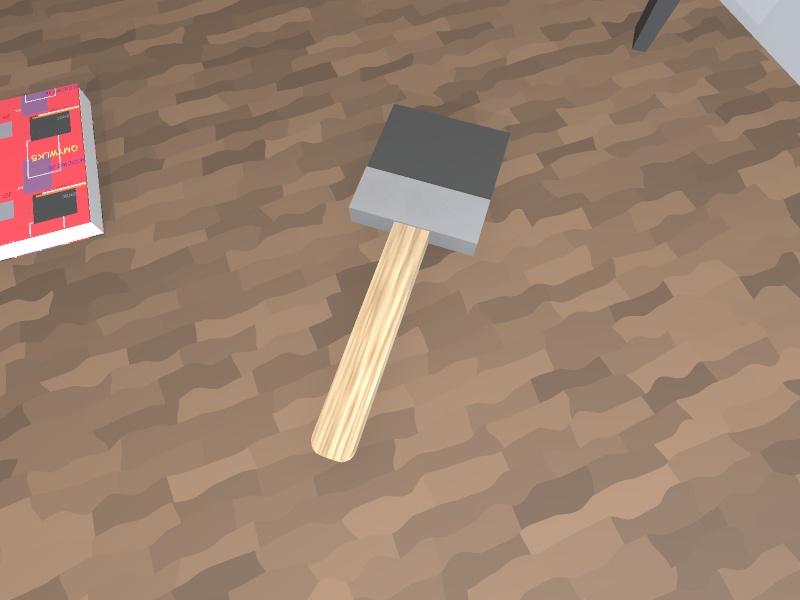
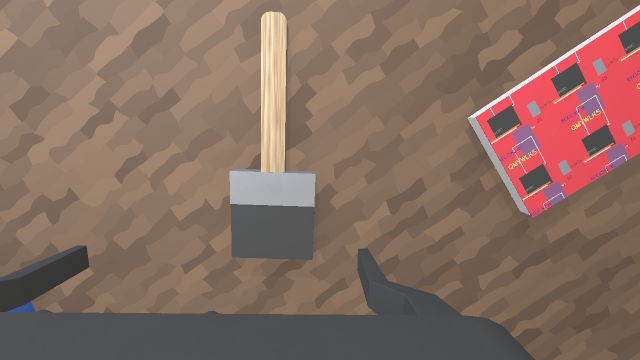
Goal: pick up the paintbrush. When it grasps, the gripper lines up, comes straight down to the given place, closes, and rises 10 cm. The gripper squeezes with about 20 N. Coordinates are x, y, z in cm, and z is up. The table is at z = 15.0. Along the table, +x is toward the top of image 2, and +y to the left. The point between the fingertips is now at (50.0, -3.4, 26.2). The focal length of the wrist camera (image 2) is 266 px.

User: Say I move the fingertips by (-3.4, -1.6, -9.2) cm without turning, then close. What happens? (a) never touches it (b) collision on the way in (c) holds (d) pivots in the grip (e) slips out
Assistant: a

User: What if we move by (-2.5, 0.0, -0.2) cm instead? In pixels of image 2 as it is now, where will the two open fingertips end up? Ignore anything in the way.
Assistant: (101, 308) and (355, 311)

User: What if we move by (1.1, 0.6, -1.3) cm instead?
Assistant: (95, 220) and (341, 222)

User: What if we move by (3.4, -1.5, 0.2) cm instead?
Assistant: (110, 175) and (399, 179)

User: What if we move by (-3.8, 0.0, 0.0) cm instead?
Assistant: (100, 338) and (354, 340)
